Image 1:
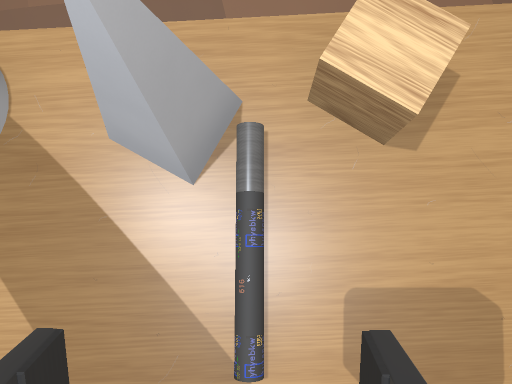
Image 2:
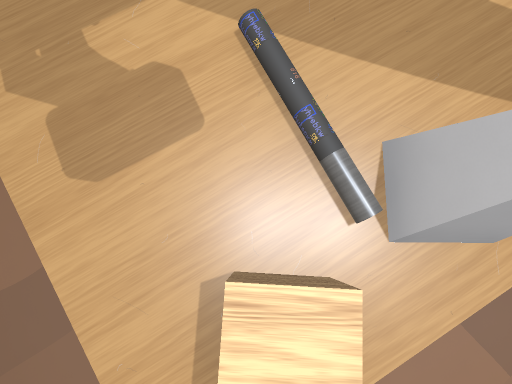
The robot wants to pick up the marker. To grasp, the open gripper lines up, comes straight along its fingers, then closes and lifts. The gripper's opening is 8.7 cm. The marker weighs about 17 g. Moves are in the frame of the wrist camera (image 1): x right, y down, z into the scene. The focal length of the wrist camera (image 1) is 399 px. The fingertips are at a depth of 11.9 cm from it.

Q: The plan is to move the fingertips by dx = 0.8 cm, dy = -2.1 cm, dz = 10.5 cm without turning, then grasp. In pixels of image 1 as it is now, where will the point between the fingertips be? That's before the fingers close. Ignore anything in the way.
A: [247, 245]

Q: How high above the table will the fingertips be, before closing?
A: 0.9 cm

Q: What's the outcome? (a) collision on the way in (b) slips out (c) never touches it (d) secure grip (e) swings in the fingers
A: d

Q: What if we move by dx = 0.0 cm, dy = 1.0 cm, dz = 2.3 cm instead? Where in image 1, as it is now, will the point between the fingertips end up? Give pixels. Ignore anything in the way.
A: [220, 363]
